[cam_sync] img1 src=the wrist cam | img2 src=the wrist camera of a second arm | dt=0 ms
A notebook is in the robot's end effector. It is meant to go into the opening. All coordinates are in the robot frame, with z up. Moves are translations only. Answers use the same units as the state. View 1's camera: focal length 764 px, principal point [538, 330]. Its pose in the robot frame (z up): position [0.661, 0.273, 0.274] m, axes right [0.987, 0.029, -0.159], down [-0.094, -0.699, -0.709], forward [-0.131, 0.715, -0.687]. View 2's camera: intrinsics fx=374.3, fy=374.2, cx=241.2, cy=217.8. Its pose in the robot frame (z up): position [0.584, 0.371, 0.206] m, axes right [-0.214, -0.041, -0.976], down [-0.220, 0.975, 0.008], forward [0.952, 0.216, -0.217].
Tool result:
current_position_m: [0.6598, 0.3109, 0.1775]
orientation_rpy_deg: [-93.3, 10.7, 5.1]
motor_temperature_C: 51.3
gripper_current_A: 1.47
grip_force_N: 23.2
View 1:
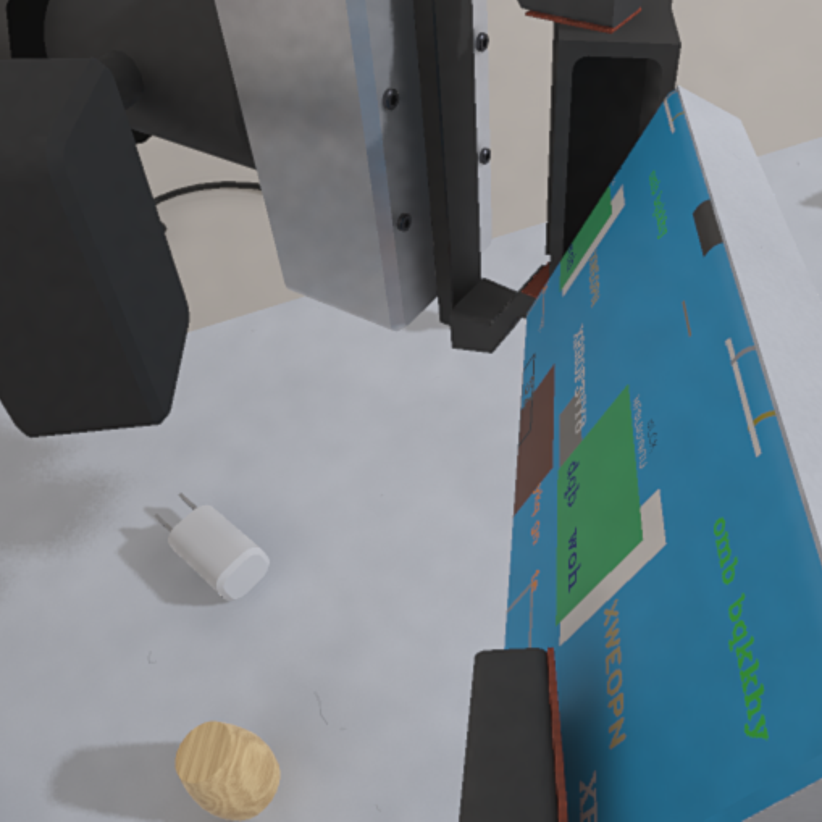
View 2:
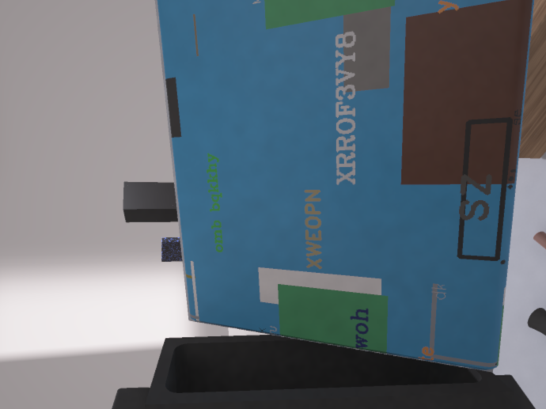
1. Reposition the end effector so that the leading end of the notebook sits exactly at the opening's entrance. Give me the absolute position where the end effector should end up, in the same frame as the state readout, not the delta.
[0.6561, 0.3177, 0.1805]
